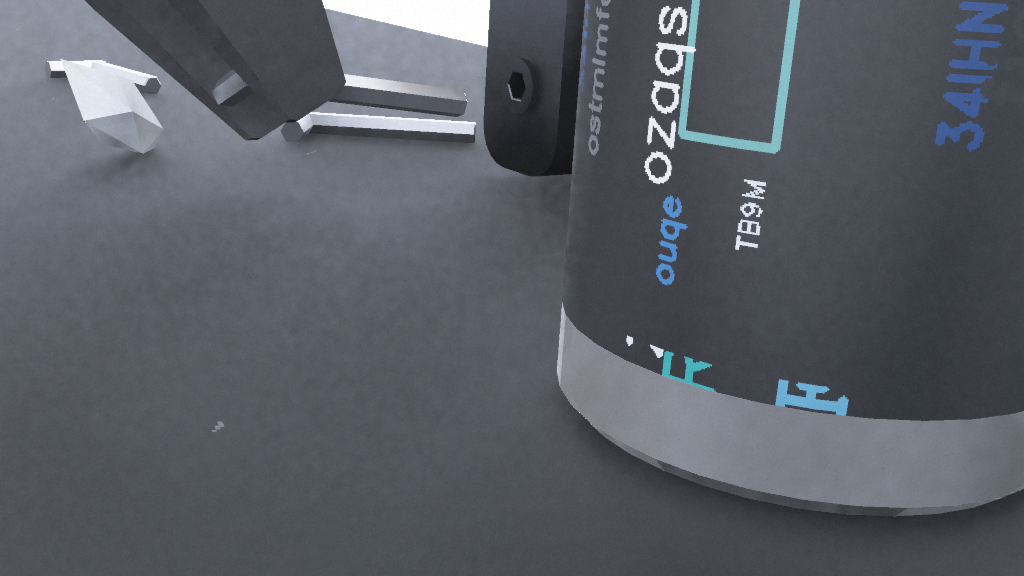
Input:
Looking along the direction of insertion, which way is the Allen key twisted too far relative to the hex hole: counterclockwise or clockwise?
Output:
counterclockwise

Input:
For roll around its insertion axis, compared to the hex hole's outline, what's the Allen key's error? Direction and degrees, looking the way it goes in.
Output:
Counterclockwise 19°

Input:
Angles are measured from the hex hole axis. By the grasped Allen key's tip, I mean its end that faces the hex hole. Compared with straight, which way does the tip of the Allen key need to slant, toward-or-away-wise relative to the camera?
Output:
Away from the camera

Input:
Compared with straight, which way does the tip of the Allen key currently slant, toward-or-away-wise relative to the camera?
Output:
Toward the camera

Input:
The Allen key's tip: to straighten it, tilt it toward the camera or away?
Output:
Away, by 5°.

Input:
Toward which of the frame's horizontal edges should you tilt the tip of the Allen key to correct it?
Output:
Toward the top edge

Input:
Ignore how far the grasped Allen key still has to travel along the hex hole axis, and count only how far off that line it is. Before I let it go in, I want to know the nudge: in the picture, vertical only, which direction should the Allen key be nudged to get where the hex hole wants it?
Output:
Up

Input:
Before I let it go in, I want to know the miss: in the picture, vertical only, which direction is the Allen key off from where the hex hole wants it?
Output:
Down
